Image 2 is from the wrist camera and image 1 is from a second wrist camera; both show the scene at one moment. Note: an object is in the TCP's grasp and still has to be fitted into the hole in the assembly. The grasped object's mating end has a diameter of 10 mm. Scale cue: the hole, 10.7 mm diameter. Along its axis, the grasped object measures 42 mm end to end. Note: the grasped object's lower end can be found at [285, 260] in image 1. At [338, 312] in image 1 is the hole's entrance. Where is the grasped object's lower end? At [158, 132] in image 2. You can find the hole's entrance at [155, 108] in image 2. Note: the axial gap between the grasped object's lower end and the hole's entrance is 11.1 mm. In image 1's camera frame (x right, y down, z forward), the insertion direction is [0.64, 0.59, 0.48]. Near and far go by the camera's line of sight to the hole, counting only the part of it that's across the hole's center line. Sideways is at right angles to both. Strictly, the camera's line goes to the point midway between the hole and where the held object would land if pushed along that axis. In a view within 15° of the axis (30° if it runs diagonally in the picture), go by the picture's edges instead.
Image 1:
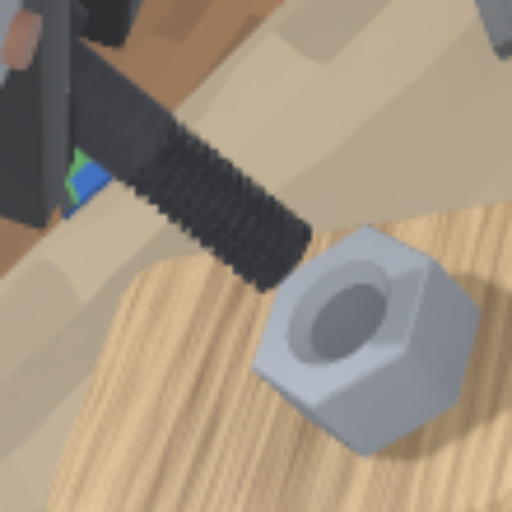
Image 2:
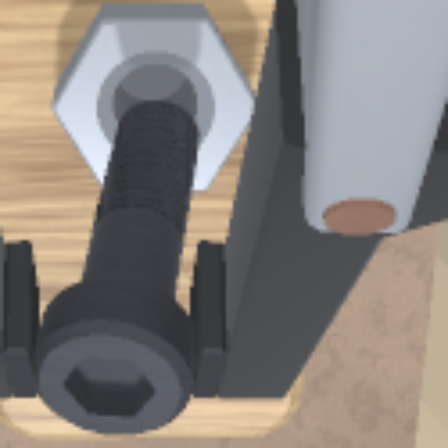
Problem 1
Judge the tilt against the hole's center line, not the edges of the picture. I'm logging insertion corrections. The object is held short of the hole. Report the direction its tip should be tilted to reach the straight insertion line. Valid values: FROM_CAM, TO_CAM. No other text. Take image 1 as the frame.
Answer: FROM_CAM
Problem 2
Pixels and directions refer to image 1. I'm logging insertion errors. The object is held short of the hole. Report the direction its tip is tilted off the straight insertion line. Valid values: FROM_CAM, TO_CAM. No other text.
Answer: TO_CAM
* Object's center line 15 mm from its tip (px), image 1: [186, 180]
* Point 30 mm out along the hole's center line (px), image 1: [186, 162]
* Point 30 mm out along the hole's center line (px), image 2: [164, 181]
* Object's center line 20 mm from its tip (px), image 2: [137, 238]
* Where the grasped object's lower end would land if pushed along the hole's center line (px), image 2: [155, 108]
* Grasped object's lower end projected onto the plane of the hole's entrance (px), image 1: [338, 312]
